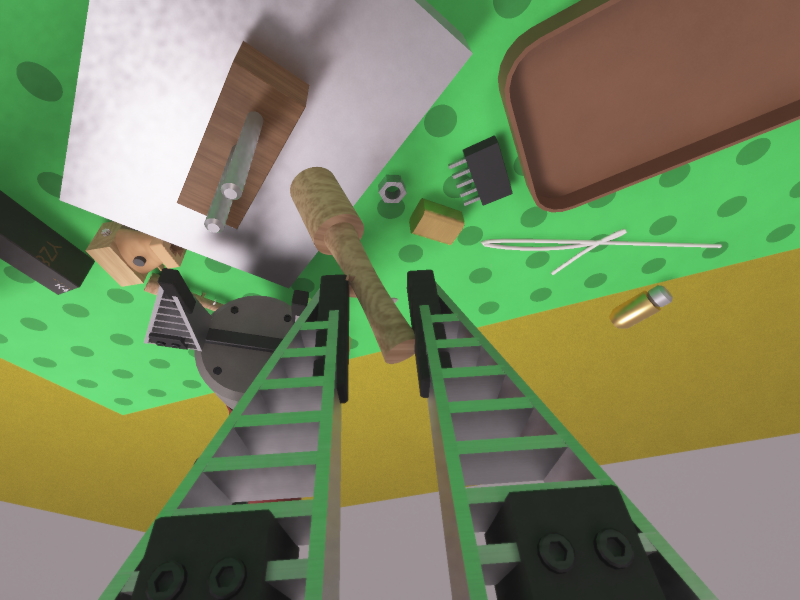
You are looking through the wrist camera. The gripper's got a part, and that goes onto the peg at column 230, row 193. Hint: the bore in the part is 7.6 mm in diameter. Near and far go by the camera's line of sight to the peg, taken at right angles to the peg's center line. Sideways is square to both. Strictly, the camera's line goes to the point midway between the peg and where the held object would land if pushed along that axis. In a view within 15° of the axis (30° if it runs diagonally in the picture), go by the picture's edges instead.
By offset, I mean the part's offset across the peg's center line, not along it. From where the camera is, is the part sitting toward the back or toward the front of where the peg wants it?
front
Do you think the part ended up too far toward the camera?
Yes
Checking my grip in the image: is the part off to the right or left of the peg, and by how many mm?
Right, 25.3 mm
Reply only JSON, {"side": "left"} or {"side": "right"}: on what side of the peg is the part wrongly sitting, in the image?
{"side": "right"}
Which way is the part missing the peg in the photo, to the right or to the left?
It's missing it to the right.
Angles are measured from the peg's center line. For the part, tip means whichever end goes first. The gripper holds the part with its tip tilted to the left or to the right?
The tip is tilted to the left.
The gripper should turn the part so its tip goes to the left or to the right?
So the tip goes to the right.
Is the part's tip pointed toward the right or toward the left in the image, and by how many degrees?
Toward the left, 21.6°
